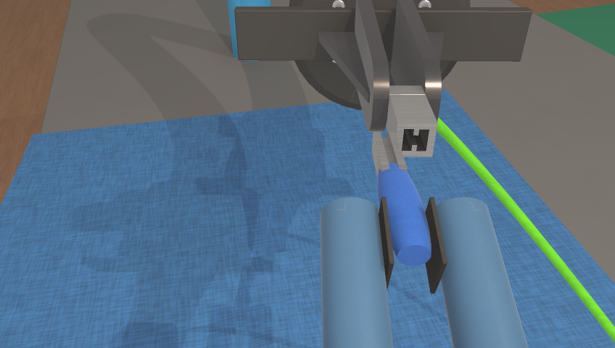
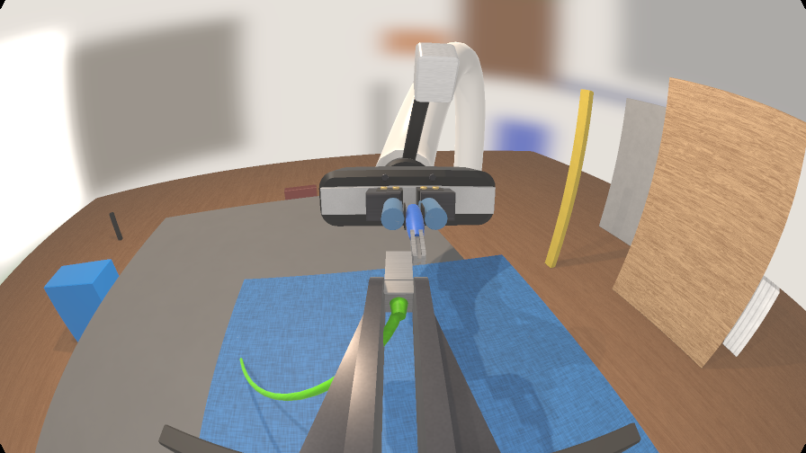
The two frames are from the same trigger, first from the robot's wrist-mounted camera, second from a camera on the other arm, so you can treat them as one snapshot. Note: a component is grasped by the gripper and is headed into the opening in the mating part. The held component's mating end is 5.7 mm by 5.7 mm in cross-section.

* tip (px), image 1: [382, 139]
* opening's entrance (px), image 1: [415, 140]
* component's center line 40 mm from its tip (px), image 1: [409, 237]
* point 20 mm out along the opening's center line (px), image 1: [429, 183]
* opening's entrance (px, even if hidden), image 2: [398, 261]
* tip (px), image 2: [419, 260]
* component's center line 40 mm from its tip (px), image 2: [413, 212]
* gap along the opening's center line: 0.2 mm
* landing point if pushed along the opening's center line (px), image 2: [419, 260]
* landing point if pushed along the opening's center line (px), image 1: [382, 139]
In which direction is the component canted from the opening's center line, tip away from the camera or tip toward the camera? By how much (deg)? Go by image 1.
away, 1°
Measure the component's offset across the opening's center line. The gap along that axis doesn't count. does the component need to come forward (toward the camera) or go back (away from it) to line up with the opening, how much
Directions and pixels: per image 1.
back, 2.9 mm
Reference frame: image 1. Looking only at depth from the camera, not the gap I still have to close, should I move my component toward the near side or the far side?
Toward the far side.
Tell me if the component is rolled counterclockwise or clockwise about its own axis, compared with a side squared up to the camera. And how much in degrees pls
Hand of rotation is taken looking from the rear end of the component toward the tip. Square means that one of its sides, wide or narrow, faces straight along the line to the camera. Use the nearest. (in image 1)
clockwise, 18°
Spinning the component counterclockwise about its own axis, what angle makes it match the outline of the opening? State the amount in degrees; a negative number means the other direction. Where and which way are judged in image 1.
0
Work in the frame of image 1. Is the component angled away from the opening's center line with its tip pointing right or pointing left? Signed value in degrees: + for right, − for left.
-1
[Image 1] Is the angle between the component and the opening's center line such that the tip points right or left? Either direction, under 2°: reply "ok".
ok
